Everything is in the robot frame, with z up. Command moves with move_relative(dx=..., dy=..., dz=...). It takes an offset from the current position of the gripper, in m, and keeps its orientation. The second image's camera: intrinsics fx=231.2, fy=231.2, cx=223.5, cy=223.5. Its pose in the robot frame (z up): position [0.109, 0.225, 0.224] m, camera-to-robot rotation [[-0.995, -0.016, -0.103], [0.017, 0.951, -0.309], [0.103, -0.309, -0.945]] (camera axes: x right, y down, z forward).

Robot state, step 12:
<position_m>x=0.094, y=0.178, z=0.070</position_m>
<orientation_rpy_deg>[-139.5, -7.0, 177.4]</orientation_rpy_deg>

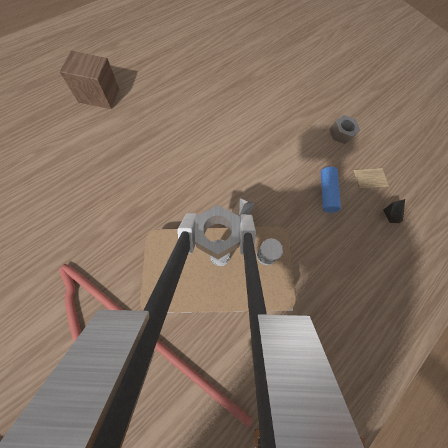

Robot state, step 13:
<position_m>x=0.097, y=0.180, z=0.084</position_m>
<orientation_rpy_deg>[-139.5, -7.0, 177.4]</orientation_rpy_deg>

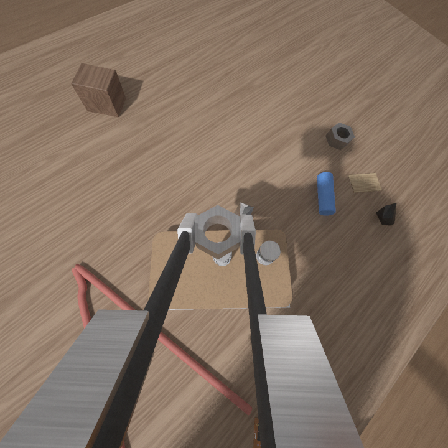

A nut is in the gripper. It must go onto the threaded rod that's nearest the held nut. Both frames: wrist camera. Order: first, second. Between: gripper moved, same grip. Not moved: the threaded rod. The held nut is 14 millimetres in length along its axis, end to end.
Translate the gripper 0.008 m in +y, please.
move_relative(dx=0.000, dy=0.008, dz=0.000)

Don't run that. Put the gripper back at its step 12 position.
move_relative(dx=-0.003, dy=-0.002, dz=-0.014)
